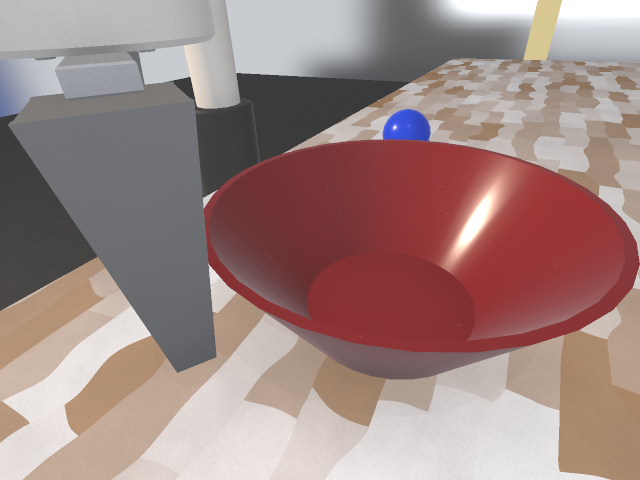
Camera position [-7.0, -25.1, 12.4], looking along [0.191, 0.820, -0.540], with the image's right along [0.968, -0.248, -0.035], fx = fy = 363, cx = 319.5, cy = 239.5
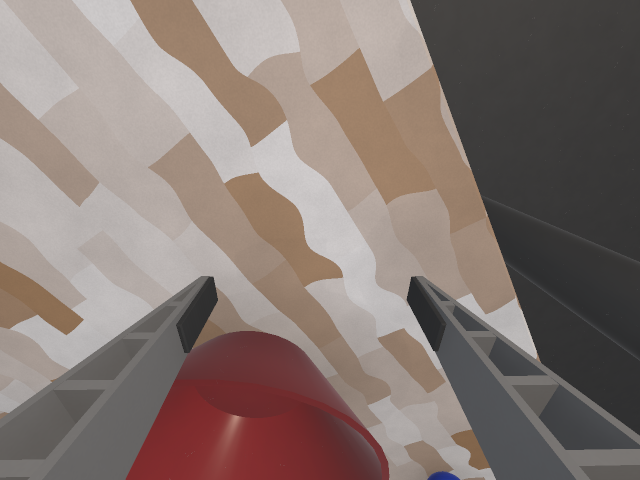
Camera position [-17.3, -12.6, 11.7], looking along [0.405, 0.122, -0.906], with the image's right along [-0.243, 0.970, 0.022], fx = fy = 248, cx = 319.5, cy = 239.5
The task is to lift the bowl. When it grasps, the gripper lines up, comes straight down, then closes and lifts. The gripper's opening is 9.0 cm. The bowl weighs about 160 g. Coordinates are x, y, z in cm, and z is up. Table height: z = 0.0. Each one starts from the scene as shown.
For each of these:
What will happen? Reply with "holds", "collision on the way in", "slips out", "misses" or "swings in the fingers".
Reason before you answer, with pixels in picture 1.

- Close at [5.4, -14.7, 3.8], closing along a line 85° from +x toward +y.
Open fingertips: [488, 193] and [639, 309]
Their height above the table: 3.8 cm
Way in: a finger hits the bowl at [507, 156].
Answer: collision on the way in

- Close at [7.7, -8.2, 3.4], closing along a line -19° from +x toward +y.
Open fingertips: [417, 180] and [575, 179]
Their height above the table: 3.4 cm
Way in: a finger hits the bowl at [420, 141].
Answer: collision on the way in
